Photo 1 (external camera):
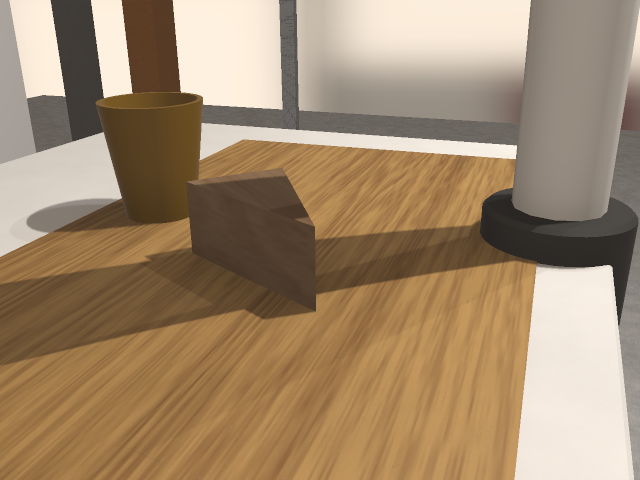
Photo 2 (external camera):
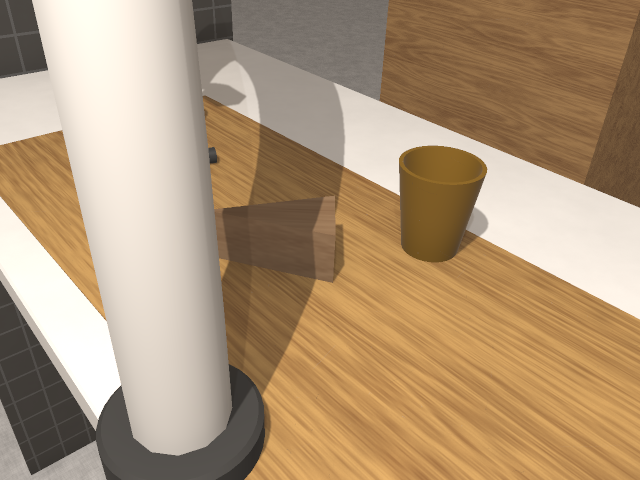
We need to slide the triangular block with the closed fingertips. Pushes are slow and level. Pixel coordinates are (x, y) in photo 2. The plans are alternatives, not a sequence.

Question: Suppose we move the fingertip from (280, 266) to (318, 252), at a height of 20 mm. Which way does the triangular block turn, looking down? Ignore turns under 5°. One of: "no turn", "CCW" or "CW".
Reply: CCW

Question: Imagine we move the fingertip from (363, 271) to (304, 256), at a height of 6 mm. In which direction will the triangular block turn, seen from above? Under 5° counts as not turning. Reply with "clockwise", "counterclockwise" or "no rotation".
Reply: no rotation

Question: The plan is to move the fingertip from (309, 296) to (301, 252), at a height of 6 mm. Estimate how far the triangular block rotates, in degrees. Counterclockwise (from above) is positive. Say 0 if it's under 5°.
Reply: 31
